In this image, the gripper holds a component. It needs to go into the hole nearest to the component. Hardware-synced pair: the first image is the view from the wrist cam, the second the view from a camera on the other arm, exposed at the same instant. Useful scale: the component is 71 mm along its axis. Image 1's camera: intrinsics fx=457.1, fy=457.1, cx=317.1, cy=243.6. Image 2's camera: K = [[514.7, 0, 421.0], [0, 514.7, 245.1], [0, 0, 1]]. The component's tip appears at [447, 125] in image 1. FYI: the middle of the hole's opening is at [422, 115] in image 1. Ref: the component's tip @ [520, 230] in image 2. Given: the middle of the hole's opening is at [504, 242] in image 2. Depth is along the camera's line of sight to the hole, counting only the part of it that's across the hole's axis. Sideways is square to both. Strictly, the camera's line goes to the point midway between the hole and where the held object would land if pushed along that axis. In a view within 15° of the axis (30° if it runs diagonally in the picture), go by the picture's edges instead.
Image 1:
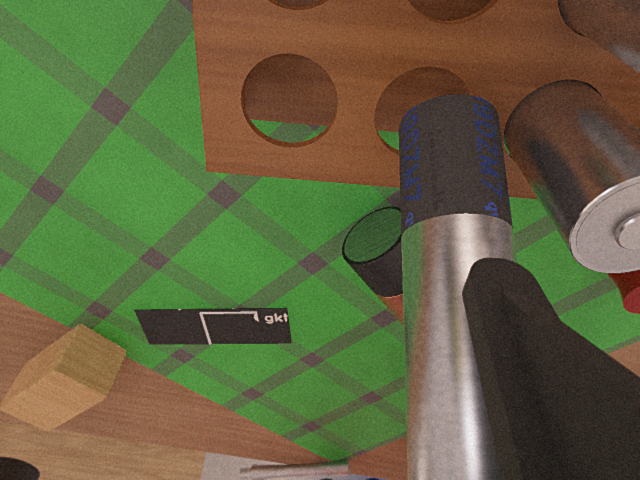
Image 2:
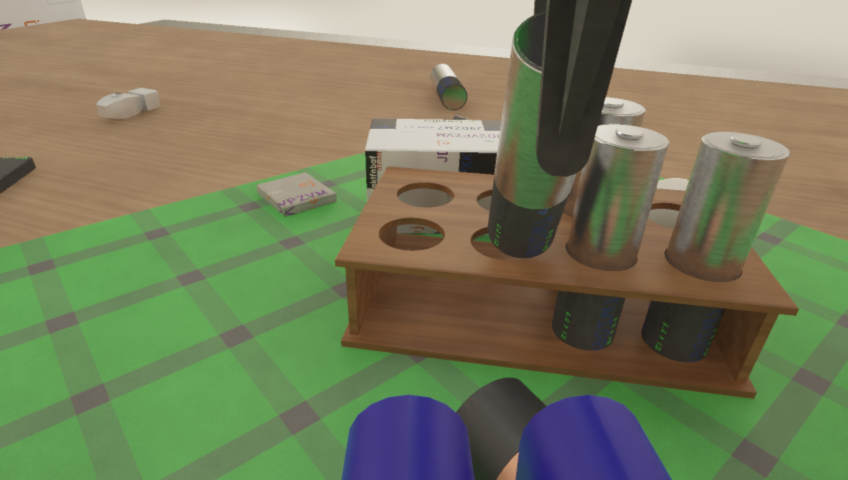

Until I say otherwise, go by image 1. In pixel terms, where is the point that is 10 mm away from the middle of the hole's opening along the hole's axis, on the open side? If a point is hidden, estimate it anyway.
[429, 135]
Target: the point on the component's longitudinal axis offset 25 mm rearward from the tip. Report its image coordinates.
[455, 230]
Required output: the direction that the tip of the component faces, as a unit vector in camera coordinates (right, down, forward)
[0.04, -0.93, 0.38]
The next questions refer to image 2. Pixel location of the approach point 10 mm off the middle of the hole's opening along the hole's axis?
[507, 214]
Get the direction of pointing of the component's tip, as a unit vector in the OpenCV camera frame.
[0.04, 0.51, 0.86]
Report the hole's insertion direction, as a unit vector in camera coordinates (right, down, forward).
[-0.02, 0.86, 0.52]
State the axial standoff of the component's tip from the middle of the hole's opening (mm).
5
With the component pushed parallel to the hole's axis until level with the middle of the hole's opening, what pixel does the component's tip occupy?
[518, 243]
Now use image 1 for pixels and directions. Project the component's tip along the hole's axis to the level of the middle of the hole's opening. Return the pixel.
[443, 116]
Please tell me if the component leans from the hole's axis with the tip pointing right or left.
right
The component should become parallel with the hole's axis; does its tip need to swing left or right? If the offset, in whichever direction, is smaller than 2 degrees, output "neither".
left
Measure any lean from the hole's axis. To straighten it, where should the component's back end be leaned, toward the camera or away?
It should be leaned toward the camera.
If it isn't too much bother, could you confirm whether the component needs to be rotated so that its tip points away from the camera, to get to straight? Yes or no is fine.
Yes
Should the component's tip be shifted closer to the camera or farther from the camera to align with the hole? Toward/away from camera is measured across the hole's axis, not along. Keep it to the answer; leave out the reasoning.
closer
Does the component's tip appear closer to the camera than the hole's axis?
no
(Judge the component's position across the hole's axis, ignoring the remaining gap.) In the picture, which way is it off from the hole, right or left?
right
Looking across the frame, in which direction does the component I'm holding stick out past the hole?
To the right.
